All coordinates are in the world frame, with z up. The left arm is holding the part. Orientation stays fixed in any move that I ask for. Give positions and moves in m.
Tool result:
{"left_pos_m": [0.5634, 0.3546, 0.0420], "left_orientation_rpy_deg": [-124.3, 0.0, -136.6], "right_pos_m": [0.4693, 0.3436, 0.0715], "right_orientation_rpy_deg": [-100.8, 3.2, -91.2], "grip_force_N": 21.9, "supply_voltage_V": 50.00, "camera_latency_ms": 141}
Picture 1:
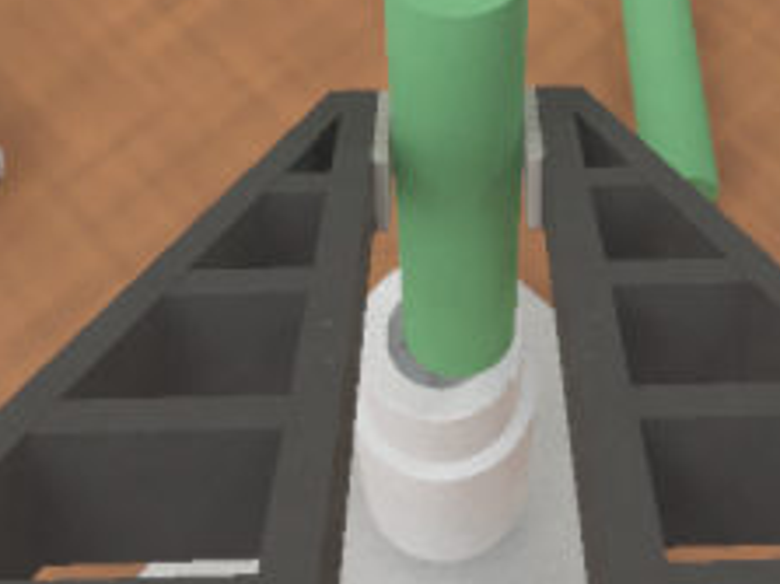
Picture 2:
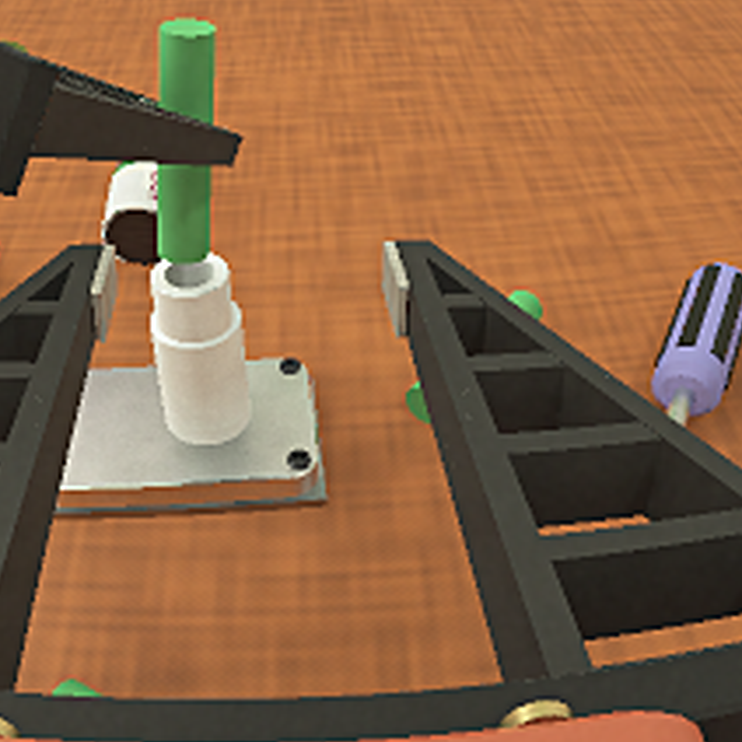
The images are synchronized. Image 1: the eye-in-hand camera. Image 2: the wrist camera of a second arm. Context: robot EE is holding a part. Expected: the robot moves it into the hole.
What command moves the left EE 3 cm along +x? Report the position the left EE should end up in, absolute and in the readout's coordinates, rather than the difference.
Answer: [0.5934, 0.3546, 0.0420]
